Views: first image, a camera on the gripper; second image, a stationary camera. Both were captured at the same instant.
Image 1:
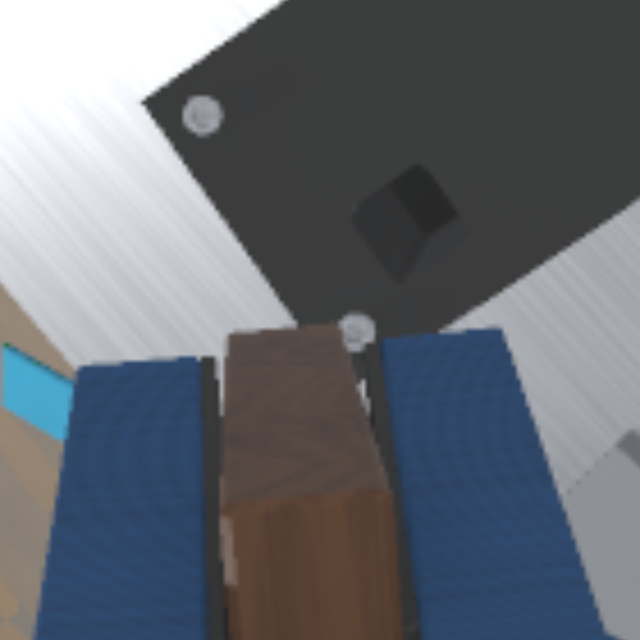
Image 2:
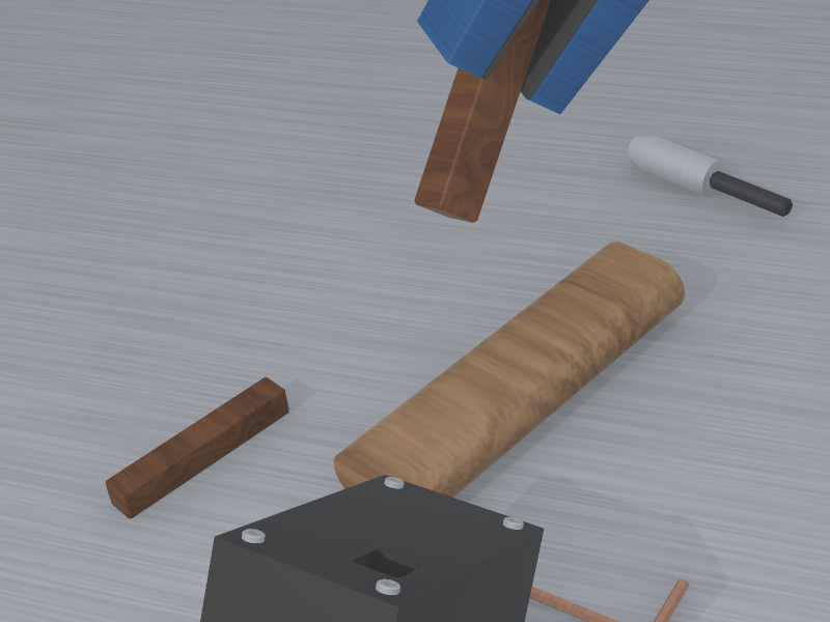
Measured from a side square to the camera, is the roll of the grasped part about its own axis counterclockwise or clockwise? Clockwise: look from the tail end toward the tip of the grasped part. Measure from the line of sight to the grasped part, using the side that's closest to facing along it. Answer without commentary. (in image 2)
Counterclockwise

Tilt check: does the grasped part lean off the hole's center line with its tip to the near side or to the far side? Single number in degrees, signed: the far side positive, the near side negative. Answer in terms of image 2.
-11

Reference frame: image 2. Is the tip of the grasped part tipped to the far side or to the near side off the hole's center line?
Near side

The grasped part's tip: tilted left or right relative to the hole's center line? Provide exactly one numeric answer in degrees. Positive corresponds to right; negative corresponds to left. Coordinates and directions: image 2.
-8

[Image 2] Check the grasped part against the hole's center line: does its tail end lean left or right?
Right

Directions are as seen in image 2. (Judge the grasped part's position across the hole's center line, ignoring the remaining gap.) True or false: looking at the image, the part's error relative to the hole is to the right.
False

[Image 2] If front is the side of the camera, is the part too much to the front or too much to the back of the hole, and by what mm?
Too much to the back, 0.8 mm.

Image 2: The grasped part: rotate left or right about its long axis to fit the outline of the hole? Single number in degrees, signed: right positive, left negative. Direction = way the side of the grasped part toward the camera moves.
30

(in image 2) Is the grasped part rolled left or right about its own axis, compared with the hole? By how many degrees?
Left, 30°

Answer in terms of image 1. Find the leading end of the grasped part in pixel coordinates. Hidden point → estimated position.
[288, 383]

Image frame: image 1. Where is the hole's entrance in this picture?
[409, 225]

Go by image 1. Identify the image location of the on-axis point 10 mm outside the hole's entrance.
[398, 243]

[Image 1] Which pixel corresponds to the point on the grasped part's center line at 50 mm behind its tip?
[307, 541]

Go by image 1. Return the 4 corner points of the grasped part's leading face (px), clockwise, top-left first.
[233, 339], [333, 329], [342, 426], [242, 436]

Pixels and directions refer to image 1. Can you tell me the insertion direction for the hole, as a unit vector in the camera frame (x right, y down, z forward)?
[0.26, -0.02, 0.97]

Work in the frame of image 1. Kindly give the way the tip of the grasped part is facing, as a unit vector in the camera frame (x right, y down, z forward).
[0.05, 0.08, 1.00]

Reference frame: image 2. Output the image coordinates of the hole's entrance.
[387, 563]

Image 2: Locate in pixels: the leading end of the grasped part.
[444, 213]

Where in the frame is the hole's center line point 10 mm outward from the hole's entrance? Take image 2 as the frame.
[396, 516]

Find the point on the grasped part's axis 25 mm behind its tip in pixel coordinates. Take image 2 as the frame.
[485, 89]

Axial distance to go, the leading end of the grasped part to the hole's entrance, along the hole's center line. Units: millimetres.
70.8 mm

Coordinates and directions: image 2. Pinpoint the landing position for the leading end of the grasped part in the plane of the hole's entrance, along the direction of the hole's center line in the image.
[379, 560]

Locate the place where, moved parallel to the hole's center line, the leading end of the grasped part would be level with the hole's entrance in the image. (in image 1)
[400, 211]
